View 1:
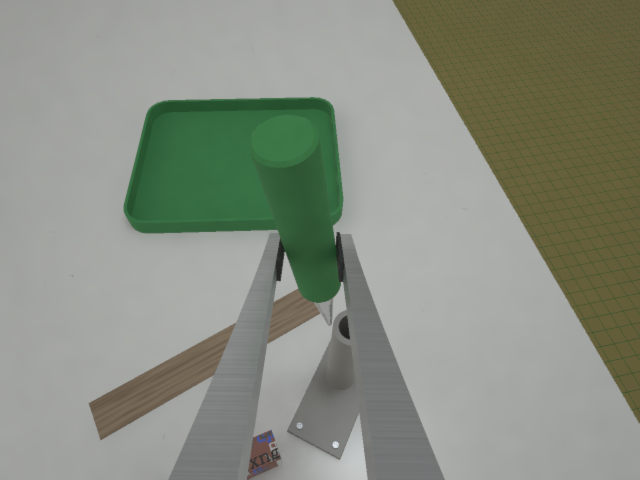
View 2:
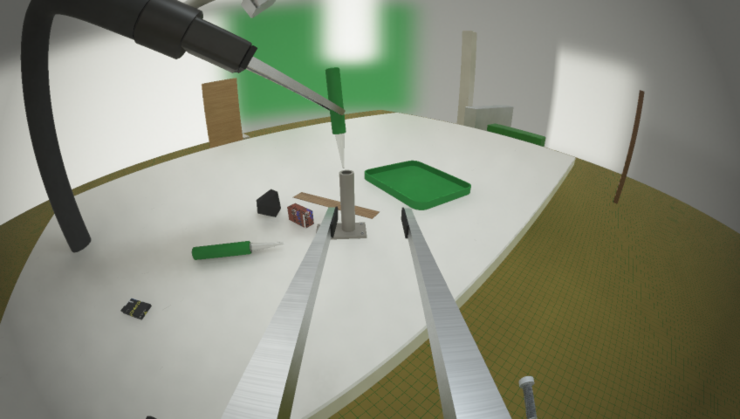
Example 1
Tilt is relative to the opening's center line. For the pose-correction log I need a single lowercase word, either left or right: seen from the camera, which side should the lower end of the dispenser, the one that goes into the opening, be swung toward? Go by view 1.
left
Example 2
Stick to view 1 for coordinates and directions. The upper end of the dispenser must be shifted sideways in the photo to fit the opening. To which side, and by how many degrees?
Right, 7°
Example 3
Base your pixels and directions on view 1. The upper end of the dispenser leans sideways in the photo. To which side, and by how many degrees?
Left, 7°
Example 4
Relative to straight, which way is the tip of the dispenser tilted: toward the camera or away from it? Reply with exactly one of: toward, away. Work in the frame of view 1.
away
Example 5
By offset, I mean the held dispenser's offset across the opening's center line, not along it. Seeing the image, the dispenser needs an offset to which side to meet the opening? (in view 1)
The right
